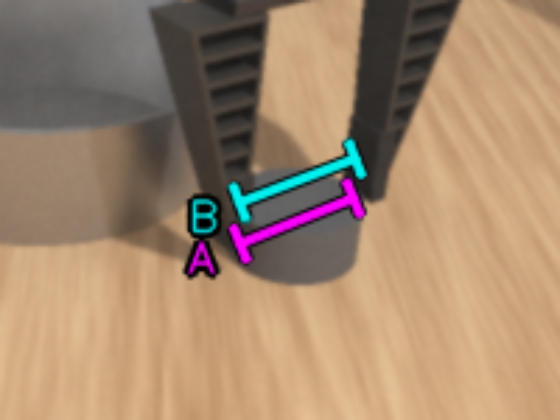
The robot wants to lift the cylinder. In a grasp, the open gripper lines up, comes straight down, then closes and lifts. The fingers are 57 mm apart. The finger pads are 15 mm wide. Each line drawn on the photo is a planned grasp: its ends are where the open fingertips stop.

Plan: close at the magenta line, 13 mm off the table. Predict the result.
It's held firmly, and lifts cleanly.
